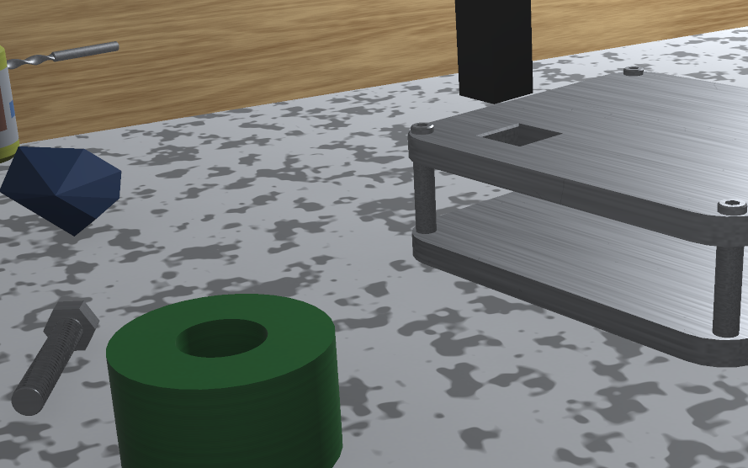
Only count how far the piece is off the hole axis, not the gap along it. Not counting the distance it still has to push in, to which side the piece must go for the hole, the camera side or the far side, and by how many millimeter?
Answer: To the camera side, 7.8 mm.
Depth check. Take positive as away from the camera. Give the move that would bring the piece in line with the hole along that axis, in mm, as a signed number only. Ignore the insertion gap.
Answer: -7.8
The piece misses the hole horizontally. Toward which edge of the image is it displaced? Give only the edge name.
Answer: left
